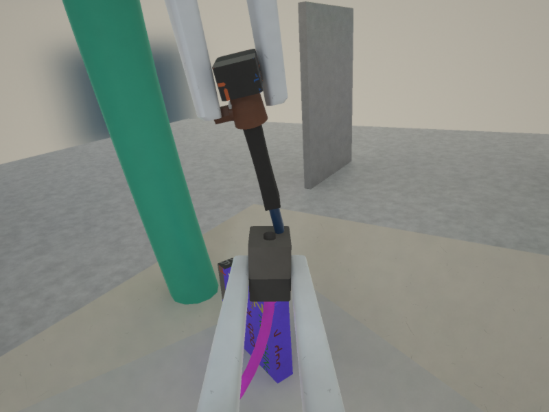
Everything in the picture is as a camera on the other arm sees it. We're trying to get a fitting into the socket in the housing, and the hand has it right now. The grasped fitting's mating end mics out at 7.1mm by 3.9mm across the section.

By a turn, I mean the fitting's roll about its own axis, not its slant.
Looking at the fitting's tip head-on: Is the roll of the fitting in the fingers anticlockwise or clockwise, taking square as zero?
anticlockwise
